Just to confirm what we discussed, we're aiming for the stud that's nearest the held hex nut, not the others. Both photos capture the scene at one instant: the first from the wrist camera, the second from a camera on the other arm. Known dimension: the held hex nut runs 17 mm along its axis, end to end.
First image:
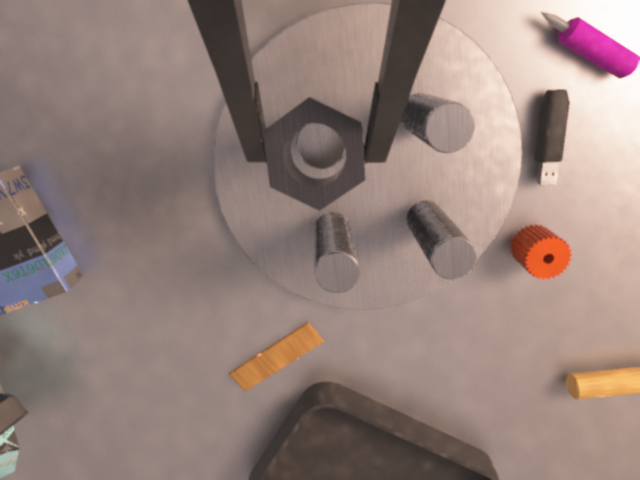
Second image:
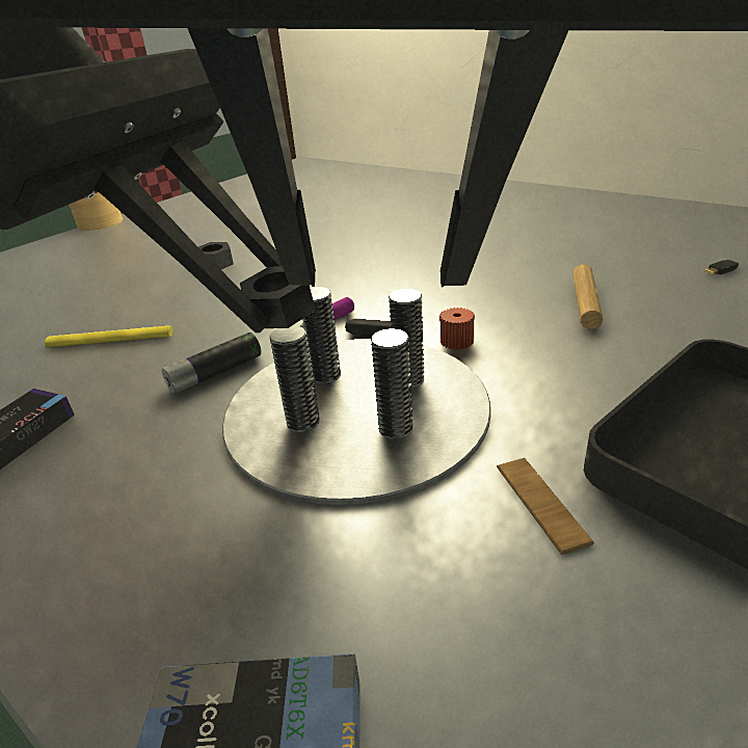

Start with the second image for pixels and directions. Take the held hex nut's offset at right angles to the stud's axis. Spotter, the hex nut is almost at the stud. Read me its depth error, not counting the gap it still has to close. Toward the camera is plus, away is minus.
+1 mm
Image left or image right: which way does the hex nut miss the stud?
Image left
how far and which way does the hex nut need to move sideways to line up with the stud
1 mm right
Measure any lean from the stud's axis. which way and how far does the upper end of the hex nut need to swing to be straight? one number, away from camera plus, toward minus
+3°
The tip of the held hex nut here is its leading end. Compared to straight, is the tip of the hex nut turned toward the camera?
No
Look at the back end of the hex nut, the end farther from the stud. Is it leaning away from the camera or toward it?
Toward it
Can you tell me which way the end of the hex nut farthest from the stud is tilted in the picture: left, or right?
Left
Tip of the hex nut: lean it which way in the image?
Left
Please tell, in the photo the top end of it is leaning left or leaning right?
left
